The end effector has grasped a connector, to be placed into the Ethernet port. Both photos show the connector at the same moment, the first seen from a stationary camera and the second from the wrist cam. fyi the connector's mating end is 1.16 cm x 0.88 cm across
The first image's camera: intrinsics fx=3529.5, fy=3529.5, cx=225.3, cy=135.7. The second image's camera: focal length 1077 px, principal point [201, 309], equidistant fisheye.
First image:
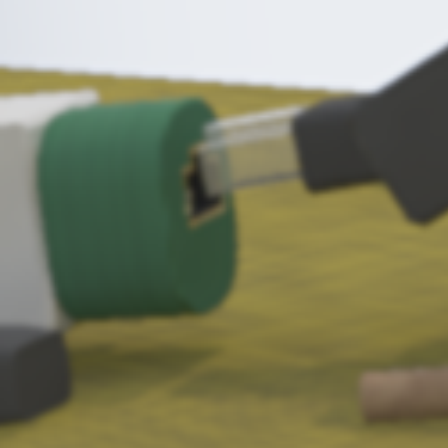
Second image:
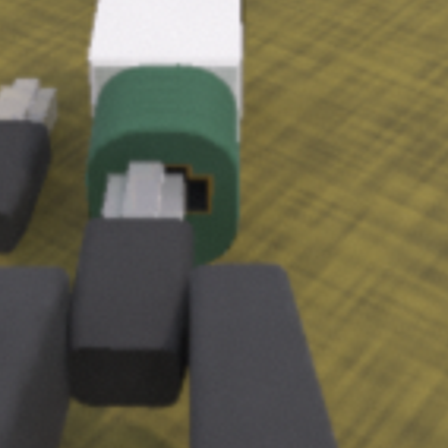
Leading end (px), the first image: [218, 164]
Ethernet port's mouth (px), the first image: [203, 189]
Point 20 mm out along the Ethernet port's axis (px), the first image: [336, 180]
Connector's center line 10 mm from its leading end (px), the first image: [282, 153]
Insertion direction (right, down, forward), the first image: [-0.92, 0.07, 0.38]
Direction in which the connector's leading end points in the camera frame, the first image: [-0.90, 0.16, 0.41]
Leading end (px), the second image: [147, 191]
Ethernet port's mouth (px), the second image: [171, 194]
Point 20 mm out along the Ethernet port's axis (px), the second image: [168, 279]
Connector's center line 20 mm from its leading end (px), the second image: [137, 268]
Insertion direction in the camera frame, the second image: [0.01, -0.71, 0.70]
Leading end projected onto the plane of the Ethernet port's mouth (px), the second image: [148, 175]
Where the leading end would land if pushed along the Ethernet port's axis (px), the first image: [190, 166]

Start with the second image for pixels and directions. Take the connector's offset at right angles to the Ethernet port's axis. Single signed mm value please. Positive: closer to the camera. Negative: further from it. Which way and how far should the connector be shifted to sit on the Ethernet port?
-3.7

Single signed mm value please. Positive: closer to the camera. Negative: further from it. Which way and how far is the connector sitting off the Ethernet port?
3.7

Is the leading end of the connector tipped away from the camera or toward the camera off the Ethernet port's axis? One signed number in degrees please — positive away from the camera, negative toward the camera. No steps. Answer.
6

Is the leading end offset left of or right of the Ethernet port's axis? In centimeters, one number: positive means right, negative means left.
-0.40

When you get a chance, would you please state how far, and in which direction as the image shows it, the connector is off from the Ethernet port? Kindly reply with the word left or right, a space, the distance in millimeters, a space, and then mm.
left 4.0 mm

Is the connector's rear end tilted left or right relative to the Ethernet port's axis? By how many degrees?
2° left

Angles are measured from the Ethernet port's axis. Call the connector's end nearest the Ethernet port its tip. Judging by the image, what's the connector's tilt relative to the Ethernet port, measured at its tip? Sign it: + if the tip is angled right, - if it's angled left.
2°

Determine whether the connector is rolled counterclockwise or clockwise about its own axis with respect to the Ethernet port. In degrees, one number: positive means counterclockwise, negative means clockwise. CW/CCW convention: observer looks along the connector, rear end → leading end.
0

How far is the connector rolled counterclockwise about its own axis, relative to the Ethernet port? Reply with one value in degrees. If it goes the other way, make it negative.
0

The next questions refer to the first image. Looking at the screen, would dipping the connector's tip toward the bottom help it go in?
No
